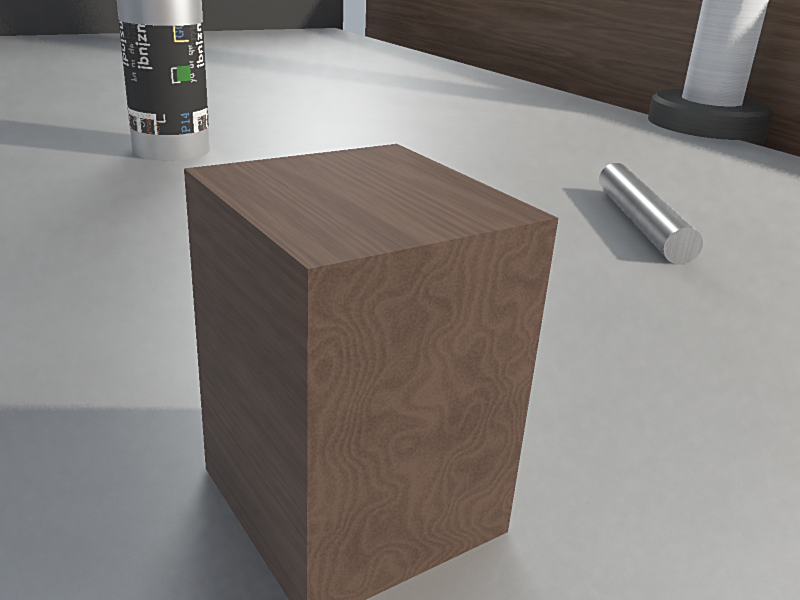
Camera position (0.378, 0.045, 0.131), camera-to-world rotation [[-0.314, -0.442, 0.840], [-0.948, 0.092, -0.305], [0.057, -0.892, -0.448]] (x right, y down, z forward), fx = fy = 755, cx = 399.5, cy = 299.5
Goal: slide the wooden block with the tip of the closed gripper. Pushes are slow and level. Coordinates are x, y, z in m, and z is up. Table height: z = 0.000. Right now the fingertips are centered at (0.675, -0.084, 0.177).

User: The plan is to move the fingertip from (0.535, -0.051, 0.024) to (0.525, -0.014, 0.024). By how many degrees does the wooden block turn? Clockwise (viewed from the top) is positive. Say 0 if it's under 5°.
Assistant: 0
